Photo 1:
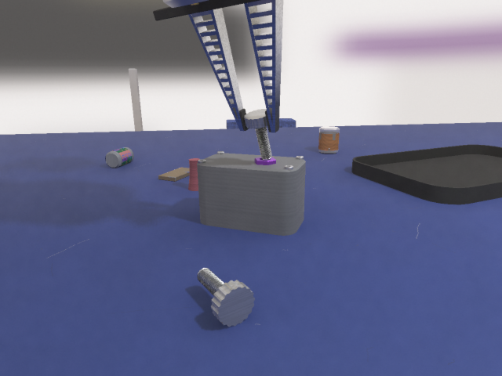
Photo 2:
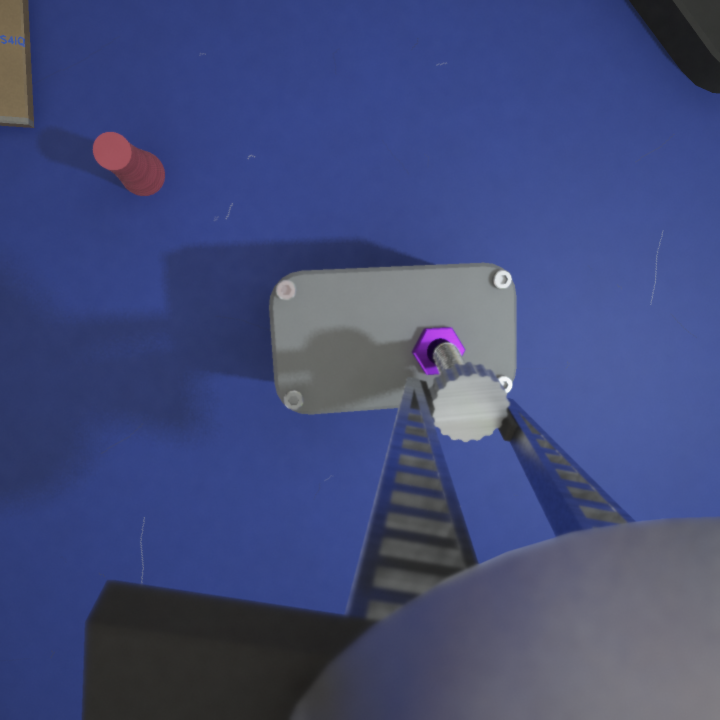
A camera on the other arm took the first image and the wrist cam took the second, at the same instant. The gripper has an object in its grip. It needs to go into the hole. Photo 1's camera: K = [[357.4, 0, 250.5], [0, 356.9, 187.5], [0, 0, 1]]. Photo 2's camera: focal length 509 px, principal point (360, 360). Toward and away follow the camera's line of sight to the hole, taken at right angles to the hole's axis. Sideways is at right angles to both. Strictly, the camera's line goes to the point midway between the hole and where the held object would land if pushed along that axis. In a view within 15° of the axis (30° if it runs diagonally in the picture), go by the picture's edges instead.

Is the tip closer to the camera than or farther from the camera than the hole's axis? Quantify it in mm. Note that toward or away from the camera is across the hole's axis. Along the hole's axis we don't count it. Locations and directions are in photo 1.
closer, 1.1 mm

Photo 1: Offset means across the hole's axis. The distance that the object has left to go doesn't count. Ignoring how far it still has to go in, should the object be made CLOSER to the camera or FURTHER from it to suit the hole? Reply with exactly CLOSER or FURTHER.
FURTHER

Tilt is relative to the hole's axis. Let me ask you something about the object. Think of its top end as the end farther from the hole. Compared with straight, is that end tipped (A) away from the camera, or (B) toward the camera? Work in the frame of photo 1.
B

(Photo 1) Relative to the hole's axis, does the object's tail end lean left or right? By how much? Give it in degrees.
left, 10.7 degrees

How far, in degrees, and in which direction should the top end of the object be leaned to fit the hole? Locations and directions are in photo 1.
10.7° to the right

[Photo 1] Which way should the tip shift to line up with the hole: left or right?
left

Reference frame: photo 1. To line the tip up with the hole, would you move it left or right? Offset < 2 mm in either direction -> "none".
none

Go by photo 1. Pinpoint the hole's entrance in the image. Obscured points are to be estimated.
(265, 158)

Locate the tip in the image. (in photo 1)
(266, 157)

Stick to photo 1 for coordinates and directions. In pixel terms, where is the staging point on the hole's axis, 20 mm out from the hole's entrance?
(265, 131)

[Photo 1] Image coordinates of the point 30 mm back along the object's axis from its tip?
(258, 118)

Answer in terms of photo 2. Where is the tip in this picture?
(446, 353)

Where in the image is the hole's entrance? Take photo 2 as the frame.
(440, 351)

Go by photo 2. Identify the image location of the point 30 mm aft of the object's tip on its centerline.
(467, 402)

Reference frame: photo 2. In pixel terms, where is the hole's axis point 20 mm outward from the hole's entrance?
(460, 360)

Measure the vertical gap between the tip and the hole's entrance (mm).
1.2 mm

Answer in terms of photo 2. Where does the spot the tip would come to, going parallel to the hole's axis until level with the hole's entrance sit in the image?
(444, 353)

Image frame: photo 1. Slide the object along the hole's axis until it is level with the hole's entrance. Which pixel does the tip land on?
(266, 159)

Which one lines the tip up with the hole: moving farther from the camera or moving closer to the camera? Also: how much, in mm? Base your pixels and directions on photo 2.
closer, 1.6 mm

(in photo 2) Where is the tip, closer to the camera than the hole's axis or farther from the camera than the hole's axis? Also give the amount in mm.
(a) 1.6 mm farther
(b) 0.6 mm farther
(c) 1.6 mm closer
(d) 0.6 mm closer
a

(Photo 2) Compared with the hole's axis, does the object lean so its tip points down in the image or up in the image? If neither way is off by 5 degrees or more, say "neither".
up
